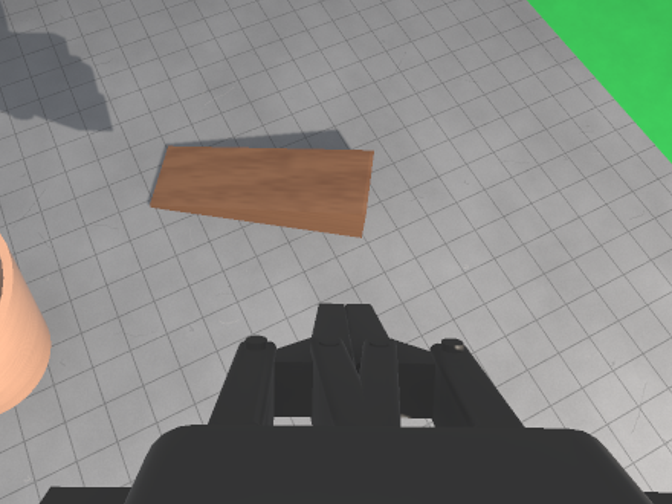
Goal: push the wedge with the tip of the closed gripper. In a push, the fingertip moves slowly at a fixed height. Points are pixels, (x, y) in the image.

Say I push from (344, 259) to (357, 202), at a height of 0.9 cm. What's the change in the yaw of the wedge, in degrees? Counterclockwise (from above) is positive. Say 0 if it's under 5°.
16
